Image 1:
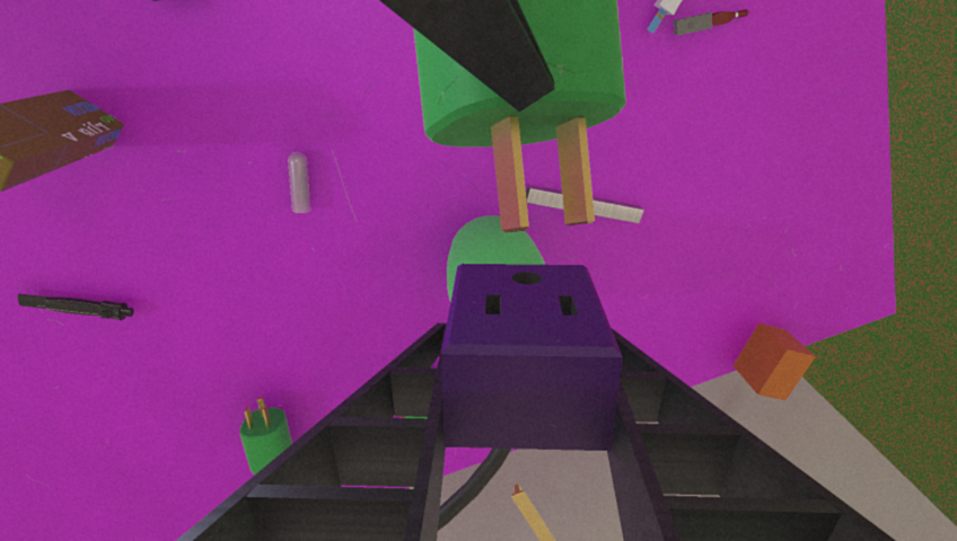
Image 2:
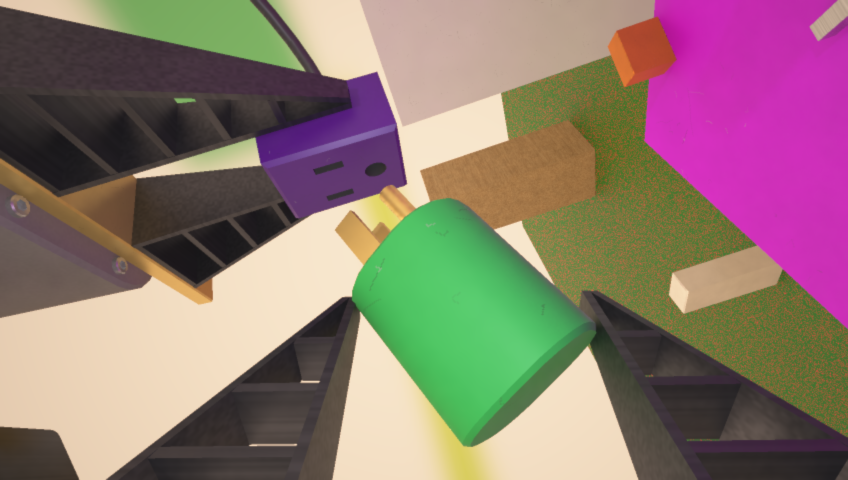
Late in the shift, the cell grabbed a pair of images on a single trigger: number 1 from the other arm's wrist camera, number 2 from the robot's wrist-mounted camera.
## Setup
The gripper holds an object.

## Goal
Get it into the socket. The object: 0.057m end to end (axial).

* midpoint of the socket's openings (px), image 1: [528, 291]
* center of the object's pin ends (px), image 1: [532, 229]
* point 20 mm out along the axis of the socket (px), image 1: [533, 181]
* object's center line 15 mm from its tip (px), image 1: [523, 142]
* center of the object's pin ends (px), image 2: [371, 209]
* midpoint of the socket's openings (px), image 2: [353, 176]
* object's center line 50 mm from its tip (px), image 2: [511, 362]
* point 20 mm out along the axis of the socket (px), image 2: [373, 242]
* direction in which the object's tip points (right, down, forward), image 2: [-0.61, -0.64, 0.47]
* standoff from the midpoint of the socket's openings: 11 mm
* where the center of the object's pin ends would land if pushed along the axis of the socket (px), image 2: [360, 174]
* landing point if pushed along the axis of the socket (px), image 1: [529, 287]
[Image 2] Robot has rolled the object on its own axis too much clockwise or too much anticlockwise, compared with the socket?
anticlockwise
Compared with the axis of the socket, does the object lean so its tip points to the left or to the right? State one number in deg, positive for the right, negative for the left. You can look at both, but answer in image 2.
-20
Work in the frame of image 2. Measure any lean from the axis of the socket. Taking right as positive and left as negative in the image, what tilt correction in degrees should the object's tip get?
20°
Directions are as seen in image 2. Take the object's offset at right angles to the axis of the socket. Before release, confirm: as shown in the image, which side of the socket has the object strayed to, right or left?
Right
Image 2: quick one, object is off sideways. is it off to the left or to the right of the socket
to the right
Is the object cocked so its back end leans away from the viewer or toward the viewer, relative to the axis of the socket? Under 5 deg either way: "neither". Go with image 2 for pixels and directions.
toward
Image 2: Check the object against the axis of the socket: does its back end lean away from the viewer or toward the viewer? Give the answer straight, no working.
toward
